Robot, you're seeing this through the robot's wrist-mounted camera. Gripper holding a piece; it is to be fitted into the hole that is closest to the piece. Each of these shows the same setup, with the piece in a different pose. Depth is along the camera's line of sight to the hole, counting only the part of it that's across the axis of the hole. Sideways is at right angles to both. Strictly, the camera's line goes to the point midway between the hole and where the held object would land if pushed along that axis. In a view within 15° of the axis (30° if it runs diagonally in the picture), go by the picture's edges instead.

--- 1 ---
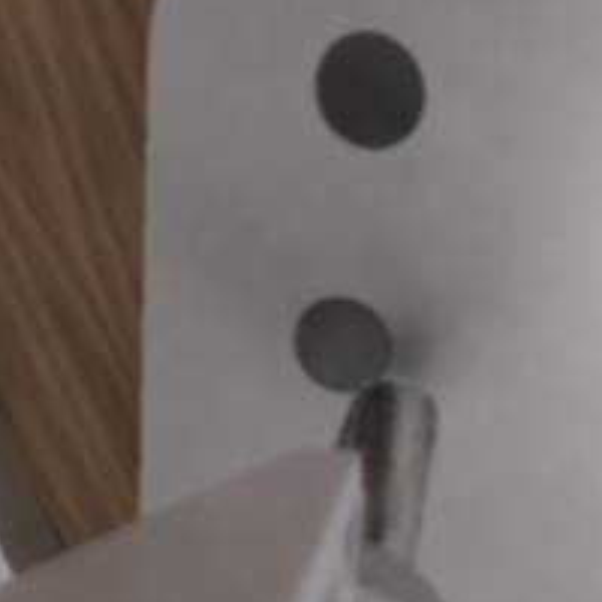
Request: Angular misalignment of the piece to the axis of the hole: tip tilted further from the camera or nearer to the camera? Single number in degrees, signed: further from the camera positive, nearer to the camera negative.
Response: 0

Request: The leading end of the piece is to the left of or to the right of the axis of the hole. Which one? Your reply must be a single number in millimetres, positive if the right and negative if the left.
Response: 9

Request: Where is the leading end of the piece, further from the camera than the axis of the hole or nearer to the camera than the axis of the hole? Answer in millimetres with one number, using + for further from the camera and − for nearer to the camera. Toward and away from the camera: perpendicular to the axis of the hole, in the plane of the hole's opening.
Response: 2

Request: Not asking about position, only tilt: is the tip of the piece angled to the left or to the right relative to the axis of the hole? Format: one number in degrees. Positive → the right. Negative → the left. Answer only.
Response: 0
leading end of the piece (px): [394, 418]
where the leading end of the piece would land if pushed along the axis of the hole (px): [404, 383]

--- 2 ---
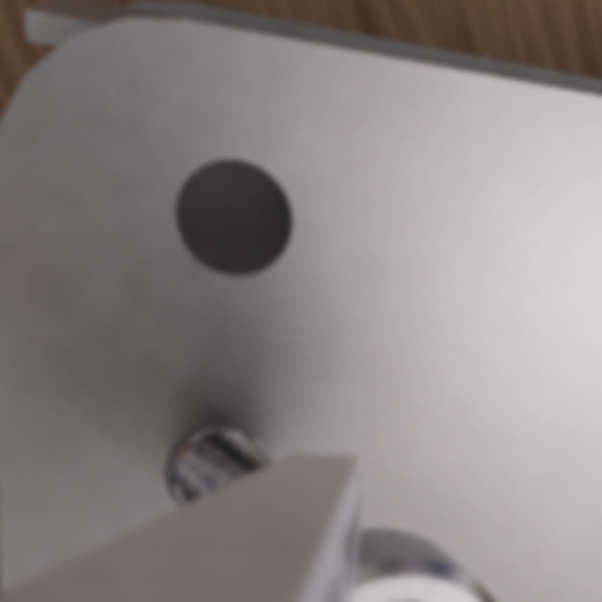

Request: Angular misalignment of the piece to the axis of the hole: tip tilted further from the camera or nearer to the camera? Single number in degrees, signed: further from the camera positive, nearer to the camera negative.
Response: 4

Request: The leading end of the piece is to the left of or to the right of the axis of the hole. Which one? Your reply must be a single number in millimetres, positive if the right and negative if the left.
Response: 0

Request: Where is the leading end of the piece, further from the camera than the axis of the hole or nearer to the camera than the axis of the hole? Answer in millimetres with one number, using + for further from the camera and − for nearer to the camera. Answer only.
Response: -2

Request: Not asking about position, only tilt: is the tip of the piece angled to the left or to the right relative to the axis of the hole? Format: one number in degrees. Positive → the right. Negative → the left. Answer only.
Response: -13
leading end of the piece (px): [220, 472]
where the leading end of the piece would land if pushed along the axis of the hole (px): [220, 462]

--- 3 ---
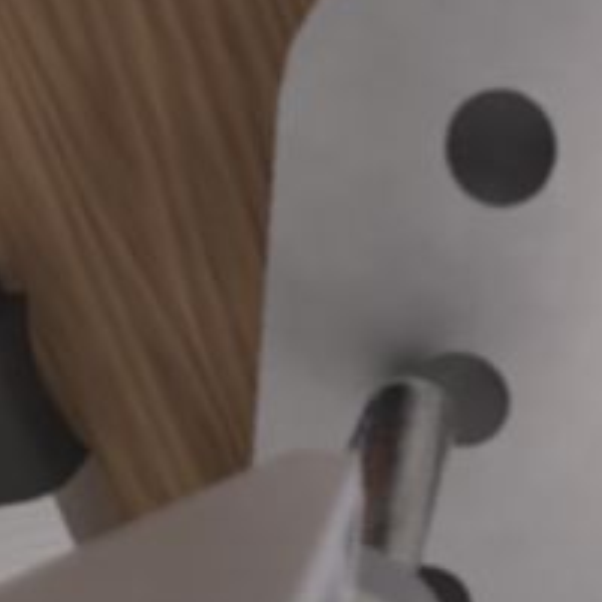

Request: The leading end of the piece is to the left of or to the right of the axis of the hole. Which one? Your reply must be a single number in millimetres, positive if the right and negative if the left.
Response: -5

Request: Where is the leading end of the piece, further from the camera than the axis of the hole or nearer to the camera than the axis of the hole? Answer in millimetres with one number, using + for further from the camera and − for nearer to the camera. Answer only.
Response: 2

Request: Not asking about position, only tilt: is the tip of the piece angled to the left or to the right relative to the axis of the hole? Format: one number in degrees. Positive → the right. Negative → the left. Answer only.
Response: 2
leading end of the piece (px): [411, 420]
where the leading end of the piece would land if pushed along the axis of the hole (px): [416, 400]

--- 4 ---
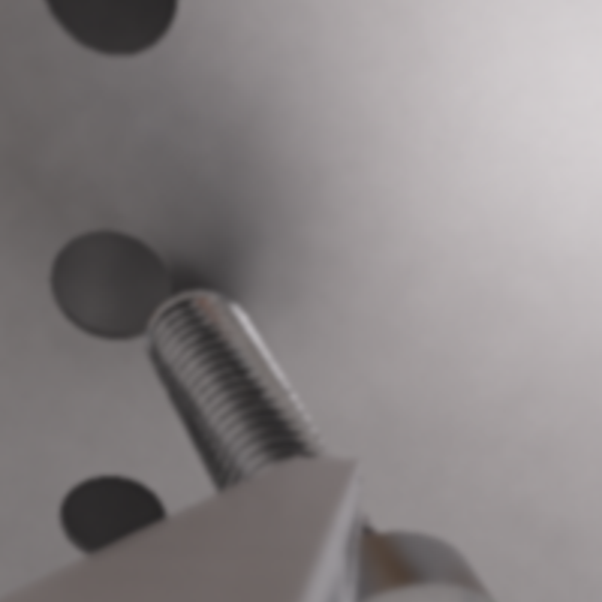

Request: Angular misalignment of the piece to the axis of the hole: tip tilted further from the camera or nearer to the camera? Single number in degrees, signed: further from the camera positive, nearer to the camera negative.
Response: -4

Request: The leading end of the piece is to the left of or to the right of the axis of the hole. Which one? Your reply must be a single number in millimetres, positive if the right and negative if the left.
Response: 9

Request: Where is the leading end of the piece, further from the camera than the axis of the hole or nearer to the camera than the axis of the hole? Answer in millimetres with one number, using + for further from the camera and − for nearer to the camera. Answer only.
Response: 3

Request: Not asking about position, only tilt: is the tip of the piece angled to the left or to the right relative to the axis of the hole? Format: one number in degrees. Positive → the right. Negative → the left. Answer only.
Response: -16
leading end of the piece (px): [195, 335]
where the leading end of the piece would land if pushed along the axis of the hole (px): [195, 318]

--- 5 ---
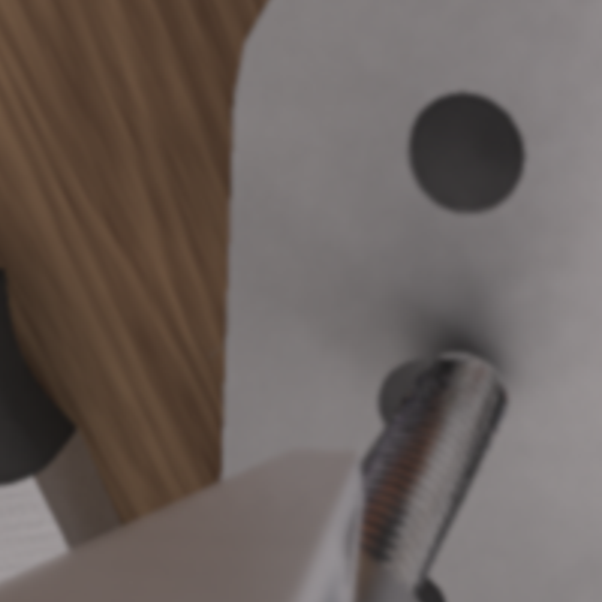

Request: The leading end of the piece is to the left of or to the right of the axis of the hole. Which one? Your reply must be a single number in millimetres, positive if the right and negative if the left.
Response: 4

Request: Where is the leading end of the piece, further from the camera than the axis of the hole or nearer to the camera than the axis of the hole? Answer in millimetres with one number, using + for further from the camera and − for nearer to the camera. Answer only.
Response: -4

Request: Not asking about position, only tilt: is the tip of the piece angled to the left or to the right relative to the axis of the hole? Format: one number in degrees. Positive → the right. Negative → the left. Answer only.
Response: 7
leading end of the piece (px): [463, 395]
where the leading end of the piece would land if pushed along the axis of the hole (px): [465, 388]

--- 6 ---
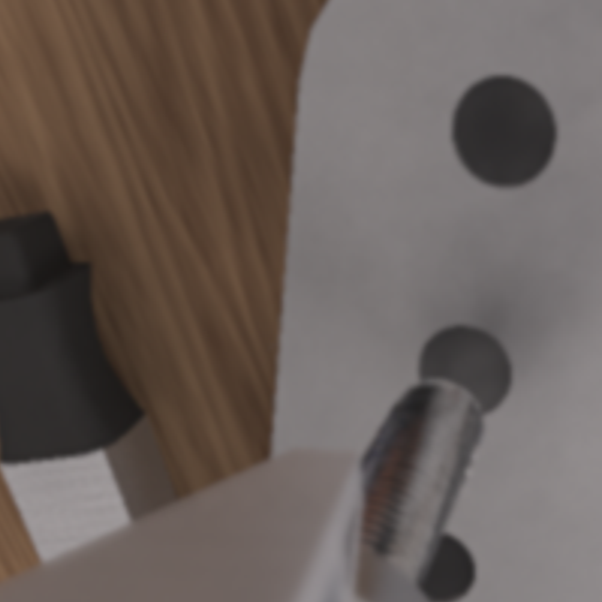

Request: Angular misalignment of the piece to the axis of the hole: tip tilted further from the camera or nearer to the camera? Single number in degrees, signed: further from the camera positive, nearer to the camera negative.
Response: 0

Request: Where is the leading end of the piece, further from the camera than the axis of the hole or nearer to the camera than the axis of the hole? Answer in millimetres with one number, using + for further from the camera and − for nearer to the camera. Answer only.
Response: 0

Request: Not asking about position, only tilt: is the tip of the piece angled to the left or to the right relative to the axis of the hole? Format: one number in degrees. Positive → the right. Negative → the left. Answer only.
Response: 0
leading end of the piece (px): [439, 422]
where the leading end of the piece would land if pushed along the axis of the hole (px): [464, 374]

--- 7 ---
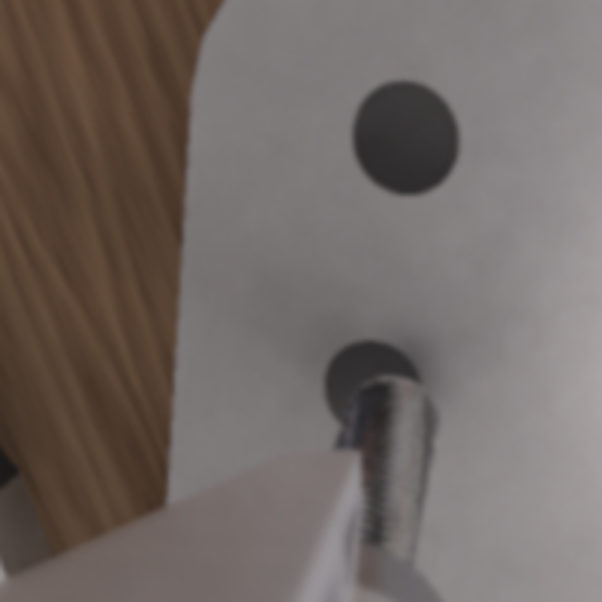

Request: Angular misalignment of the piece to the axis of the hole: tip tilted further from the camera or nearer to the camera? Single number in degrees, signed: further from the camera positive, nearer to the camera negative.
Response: -5

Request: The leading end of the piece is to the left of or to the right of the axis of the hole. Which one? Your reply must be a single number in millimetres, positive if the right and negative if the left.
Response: 4

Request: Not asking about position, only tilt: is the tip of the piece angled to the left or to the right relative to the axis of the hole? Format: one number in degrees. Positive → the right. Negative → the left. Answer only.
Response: -2
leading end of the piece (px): [393, 418]
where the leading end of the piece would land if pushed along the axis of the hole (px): [402, 396]

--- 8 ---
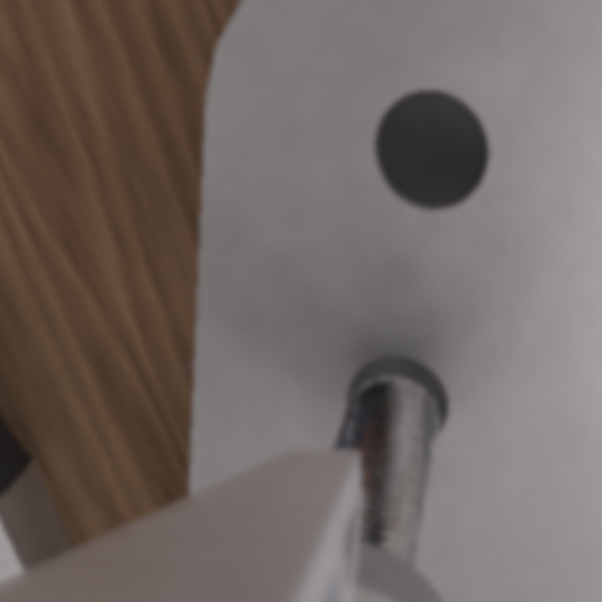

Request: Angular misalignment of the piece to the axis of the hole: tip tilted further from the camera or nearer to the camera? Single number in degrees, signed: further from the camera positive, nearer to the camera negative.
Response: 0

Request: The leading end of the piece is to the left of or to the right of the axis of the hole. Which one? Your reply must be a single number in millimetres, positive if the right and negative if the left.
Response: 0

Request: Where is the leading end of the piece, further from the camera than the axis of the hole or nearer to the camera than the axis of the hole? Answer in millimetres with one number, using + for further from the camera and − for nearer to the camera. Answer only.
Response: 0

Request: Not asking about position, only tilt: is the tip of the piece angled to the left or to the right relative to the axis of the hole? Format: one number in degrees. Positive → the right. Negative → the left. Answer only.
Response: 0
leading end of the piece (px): [393, 418]
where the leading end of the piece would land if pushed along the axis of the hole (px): [397, 405]
